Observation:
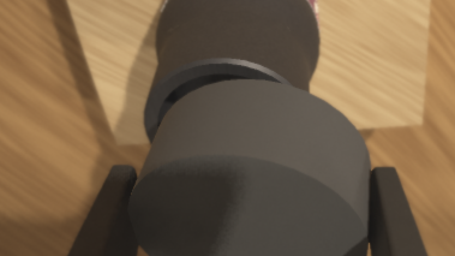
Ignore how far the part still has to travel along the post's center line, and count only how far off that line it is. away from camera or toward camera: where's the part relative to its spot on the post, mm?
toward camera, 4.4 mm
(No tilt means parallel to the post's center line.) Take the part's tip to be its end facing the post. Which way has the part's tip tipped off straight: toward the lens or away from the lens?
Toward the lens, by 2.1°.
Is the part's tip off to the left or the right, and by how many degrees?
The right, 7.0°
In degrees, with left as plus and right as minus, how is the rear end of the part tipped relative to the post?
+7.0°
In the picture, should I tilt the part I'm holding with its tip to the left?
Yes
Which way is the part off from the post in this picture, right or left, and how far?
Right, 7.6 mm
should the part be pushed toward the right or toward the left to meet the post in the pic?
toward the left
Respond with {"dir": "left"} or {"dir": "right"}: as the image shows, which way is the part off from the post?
{"dir": "right"}
